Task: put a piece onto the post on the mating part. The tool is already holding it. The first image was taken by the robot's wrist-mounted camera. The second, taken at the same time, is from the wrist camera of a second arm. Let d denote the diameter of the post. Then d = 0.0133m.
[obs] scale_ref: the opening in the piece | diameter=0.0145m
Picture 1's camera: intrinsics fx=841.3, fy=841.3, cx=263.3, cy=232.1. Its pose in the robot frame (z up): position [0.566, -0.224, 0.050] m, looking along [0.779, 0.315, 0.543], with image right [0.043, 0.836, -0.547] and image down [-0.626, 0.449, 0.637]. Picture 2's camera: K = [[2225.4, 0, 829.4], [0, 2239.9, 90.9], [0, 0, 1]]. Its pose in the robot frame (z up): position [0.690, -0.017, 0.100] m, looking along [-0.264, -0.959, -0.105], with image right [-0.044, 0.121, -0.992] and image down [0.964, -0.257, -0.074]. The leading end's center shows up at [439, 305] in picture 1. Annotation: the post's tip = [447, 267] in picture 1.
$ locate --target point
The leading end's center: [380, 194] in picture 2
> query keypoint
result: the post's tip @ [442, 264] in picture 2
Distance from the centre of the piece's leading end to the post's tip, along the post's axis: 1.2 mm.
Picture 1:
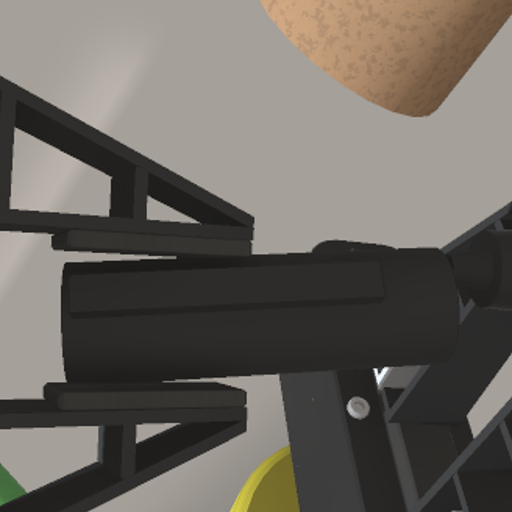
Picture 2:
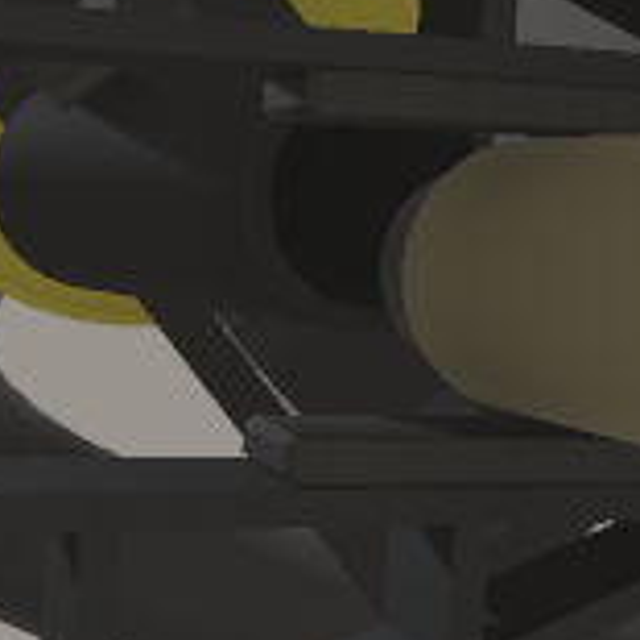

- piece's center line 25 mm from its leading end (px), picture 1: [276, 313]
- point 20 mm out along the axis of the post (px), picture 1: [321, 262]
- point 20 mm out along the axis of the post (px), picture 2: [348, 254]
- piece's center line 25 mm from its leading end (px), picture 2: [233, 187]
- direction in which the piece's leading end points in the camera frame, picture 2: [0.59, -0.02, -0.81]
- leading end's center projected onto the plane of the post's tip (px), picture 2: [385, 194]
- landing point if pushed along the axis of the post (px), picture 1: [446, 305]

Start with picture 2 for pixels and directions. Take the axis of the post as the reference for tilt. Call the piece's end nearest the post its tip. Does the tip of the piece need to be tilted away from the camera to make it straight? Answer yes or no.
no

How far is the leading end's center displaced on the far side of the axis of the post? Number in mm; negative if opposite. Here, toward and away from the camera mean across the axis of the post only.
-4.1

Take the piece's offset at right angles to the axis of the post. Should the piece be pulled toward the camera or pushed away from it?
pushed

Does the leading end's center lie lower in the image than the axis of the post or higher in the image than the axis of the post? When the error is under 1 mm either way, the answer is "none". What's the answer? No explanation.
higher

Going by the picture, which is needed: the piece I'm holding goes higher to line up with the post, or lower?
lower
